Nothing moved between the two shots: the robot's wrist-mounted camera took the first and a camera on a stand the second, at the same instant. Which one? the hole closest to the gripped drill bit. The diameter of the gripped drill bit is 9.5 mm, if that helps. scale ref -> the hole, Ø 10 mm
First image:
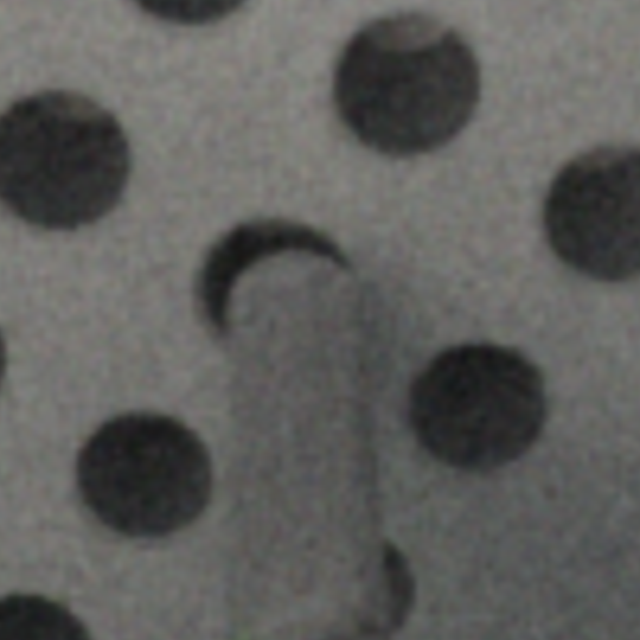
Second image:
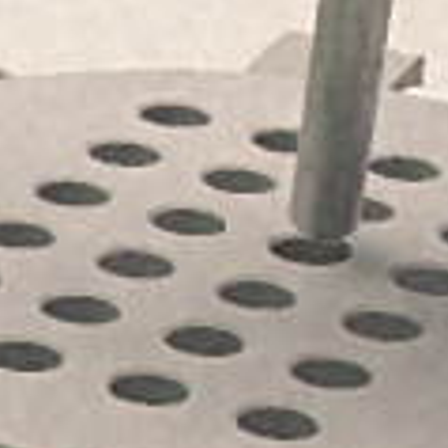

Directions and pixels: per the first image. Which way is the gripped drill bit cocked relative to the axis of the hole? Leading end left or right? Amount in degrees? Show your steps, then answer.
Leading end at (295, 307)
30 mm back along its center line: (305, 548)
If it were straight, that would be at (292, 497)
The difference has a component of 14.3 px right
At about 16.66 px/mm, that's 14.3 / 16.66 = 0.9 mm
Its rear end leans asin(0.9 / 30) = 2° that way, so its leading end points left
Answer: Left, 2 degrees
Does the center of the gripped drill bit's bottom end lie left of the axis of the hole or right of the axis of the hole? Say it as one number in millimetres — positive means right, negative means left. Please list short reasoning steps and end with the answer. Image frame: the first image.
Leading end at (295, 307), hole at (272, 290)
Gap along the axis ≈ 3.3 mm
Pushed straight in, it lands at (295, 289)
Its miss has a component of 23.2 px right
Scale that way ≈ 14.45 px/mm
Offset = 23.2 / 14.45 = 1.6 mm
Answer: 1.6
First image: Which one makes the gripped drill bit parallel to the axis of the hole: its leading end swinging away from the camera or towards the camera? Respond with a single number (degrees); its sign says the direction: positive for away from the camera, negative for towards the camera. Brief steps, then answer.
If it were straight, the gripped drill bit would be seen about 22° from end-on
It's seen about 29° from end-on
Its rear end leans 29 - 22 = 7° away from the camera, so its leading end points towards the camera
Answer: 7
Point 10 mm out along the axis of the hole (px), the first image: (270, 346)
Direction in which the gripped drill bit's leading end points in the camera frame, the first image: [-0.03, -0.56, 0.83]
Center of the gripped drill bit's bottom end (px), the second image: (323, 225)
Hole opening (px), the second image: (309, 248)
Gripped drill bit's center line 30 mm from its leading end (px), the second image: (352, 22)
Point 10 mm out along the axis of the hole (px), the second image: (315, 177)
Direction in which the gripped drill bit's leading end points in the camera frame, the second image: [-0.05, 0.89, 0.44]
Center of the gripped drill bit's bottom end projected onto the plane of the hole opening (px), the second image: (321, 248)
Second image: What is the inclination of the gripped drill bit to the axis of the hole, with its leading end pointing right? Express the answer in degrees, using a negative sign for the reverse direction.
-3
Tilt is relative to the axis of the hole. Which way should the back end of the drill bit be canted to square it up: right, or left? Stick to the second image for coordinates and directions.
It should be canted left.
